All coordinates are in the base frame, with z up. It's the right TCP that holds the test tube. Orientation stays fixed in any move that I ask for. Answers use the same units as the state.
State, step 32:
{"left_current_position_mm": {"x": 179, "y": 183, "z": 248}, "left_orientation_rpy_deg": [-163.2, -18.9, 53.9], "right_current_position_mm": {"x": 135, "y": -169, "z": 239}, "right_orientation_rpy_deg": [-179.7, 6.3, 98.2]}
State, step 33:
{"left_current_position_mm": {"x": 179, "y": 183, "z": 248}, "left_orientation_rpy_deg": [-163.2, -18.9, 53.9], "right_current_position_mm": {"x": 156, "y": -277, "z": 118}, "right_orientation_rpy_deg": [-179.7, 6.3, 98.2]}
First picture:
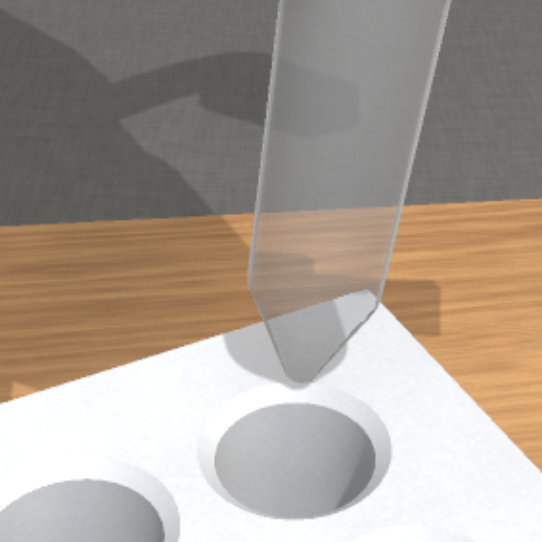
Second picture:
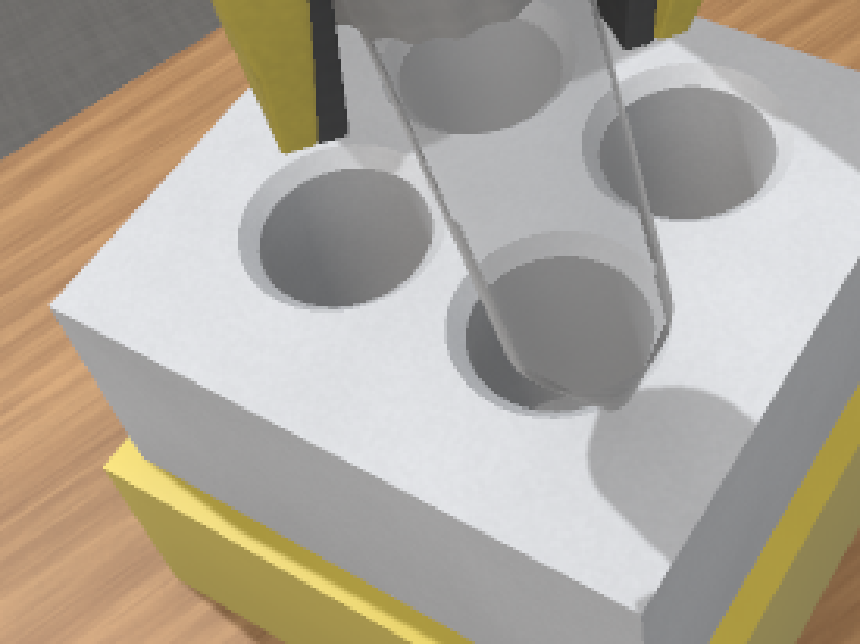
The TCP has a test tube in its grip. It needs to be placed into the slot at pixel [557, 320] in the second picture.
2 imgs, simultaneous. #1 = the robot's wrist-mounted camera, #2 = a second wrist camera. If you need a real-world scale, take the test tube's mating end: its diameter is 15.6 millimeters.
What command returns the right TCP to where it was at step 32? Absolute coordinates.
{"x": 135, "y": -169, "z": 239}

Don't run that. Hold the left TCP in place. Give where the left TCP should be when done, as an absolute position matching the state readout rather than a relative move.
{"x": 179, "y": 183, "z": 248}
